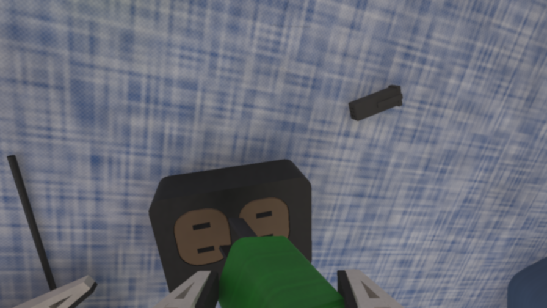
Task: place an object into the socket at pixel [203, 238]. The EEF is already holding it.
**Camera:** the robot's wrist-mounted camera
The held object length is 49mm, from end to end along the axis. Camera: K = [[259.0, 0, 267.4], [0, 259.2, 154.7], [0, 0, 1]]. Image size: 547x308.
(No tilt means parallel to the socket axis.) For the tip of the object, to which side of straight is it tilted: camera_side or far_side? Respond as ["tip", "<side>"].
["tip", "camera_side"]
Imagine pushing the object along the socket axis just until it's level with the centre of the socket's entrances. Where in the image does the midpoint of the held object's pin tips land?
[228, 217]
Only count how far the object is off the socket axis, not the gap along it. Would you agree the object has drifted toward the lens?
Yes
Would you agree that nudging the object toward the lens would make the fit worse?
Yes
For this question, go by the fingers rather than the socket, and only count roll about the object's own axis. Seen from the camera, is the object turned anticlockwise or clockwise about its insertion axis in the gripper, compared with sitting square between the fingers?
Clockwise
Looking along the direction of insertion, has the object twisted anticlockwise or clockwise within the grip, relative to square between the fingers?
clockwise
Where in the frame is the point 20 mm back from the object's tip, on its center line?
[253, 266]
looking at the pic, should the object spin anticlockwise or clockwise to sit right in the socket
anticlockwise
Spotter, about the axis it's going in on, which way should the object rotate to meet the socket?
Counterclockwise
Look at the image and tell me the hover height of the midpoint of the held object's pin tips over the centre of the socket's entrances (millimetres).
11
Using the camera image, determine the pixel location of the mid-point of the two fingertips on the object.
[277, 282]
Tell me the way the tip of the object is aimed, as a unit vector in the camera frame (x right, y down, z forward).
[-0.51, -0.36, 0.78]
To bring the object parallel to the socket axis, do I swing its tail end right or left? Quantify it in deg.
18° left
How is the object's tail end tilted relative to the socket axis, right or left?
Right
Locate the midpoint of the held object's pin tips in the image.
[230, 232]
